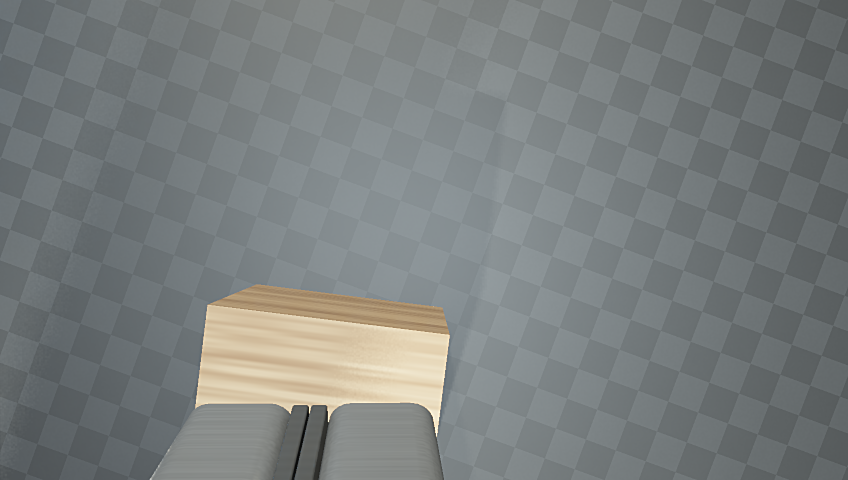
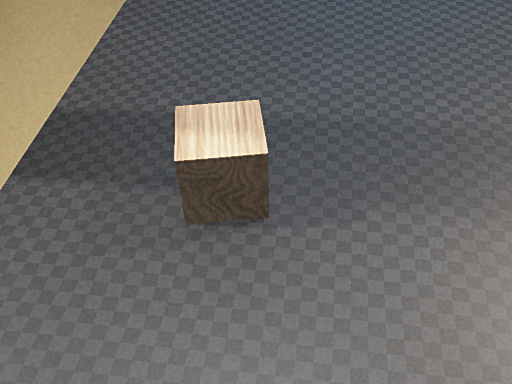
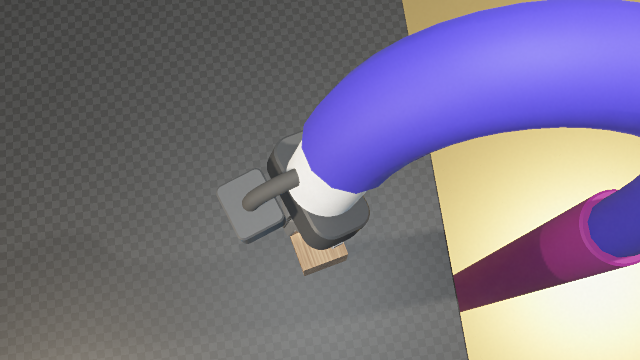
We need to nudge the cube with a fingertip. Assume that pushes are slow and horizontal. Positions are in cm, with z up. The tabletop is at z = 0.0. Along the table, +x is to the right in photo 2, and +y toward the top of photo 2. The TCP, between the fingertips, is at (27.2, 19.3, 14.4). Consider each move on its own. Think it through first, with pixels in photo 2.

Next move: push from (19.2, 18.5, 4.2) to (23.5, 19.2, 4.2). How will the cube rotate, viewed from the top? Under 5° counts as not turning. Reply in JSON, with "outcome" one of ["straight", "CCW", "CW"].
Center of mass: (222, 161)
Path: (122, 160) to (196, 151)
Looking along the push, its line passes 0.6 cm right of the center of mass.
Pushing on the right turns it counterclockwise.
Answer: {"outcome": "CCW"}

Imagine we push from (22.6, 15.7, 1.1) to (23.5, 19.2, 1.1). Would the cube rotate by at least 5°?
Center of mass: (222, 161)
Path: (181, 232) to (200, 189)
Looking along the push, its line passes 1.2 cm left of the center of mass.
Pushing on the left turns it clockwise.
Answer: Yes
